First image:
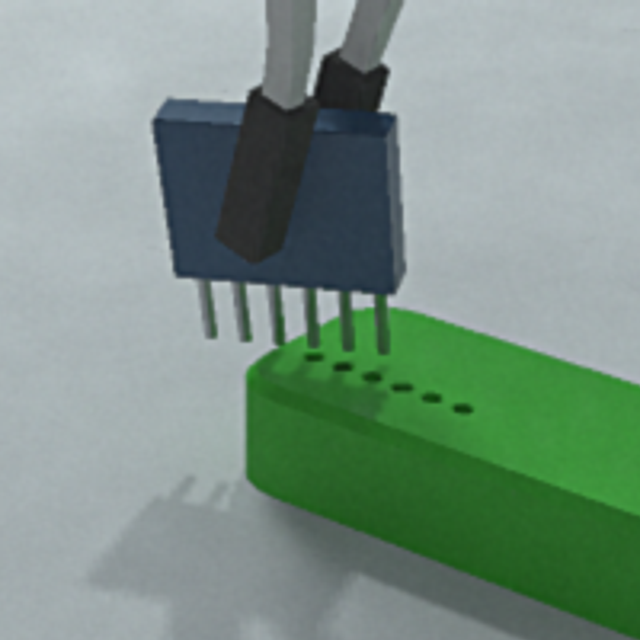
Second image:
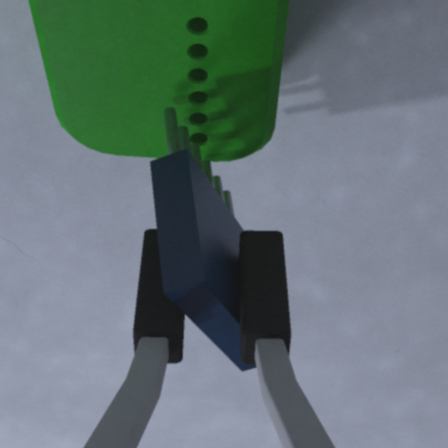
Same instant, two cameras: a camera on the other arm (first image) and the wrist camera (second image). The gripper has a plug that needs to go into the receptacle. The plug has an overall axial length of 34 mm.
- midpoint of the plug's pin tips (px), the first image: (297, 343)
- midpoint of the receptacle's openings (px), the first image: (387, 382)
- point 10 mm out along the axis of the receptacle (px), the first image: (390, 312)
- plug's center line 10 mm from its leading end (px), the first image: (290, 280)
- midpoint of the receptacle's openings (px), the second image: (198, 87)
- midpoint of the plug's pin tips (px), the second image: (199, 155)
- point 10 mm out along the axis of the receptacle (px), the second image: (193, 138)
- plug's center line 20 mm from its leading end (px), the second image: (213, 254)
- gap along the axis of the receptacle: 1.1 mm
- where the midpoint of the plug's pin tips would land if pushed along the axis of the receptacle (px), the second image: (200, 150)
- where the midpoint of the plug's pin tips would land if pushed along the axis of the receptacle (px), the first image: (296, 351)
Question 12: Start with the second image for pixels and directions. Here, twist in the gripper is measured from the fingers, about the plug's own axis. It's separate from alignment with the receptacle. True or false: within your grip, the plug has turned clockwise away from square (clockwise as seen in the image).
False
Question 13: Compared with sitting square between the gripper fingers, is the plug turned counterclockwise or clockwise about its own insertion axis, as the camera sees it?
Counterclockwise
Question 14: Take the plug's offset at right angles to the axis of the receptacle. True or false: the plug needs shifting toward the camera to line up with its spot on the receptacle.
True
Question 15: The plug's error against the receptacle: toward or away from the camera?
Away
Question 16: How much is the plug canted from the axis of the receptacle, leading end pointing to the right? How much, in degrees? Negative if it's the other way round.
-11
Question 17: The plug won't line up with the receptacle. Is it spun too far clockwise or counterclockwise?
It's spun 22° too far counterclockwise.
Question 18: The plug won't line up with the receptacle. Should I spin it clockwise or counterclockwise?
Spin it 22° clockwise.
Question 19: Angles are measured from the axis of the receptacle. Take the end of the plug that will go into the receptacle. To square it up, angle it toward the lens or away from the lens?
Toward the lens
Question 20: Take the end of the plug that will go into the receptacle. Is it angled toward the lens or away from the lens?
Away from the lens
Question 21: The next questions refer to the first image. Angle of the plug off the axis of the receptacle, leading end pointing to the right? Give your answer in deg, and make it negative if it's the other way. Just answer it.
6
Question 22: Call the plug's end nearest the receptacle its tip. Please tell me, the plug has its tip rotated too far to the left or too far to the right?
Too far to the right.
